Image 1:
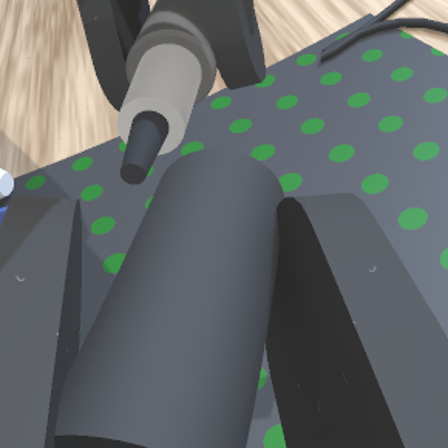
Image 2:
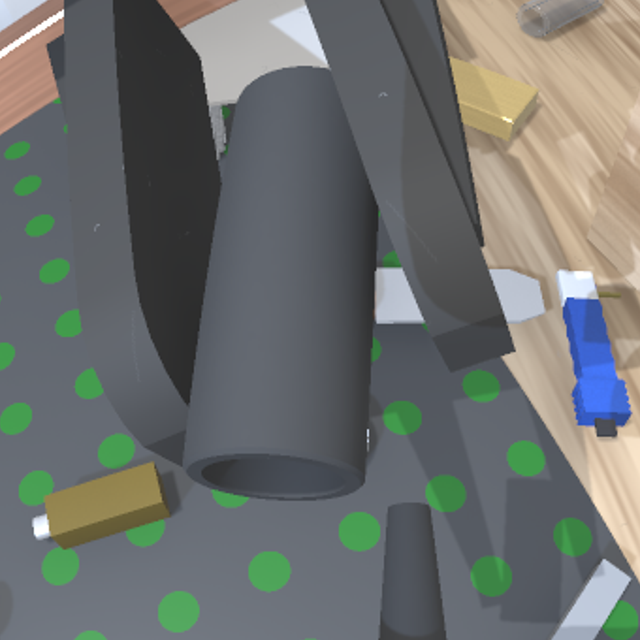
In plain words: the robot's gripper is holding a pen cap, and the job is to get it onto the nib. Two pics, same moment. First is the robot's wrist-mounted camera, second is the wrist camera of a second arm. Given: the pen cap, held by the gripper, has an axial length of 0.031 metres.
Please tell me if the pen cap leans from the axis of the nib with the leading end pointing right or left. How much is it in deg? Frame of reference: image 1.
4° right
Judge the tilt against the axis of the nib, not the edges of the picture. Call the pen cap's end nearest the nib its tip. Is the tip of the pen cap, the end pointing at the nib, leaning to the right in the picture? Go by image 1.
Yes
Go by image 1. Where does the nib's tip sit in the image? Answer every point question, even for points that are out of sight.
[132, 174]
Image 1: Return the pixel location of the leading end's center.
[220, 199]
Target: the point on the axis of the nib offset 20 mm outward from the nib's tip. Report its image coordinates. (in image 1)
[76, 317]
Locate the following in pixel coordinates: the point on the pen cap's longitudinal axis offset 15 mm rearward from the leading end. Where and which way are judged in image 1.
[188, 311]
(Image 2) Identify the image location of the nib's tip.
[408, 508]
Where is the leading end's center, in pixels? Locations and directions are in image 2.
[273, 479]
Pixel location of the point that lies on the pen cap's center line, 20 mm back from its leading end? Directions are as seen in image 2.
[297, 222]
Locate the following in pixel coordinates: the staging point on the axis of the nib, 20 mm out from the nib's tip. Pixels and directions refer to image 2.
[396, 233]
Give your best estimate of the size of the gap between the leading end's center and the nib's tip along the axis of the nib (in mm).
3
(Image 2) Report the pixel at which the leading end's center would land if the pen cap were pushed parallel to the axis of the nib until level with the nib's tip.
[273, 520]
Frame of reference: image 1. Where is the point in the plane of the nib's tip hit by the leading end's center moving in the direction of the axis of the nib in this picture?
[223, 183]
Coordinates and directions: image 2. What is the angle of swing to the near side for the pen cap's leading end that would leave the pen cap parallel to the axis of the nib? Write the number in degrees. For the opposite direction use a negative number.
2
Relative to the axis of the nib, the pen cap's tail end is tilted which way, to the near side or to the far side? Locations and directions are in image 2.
Near side
